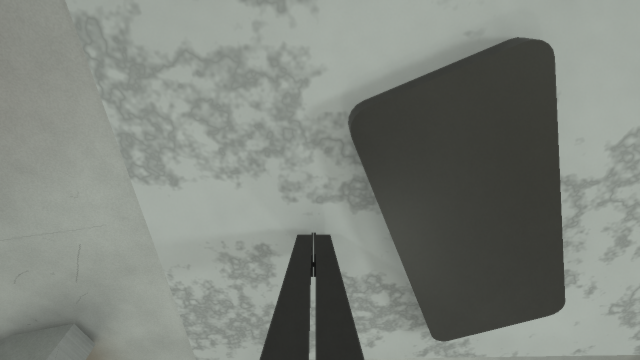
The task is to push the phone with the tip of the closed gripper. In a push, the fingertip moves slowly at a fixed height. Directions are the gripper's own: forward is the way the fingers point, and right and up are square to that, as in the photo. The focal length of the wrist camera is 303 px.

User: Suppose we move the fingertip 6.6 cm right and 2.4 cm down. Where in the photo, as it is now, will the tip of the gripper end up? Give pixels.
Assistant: (442, 280)

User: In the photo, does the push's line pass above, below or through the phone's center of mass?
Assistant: Below it

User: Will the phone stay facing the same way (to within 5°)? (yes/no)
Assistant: no
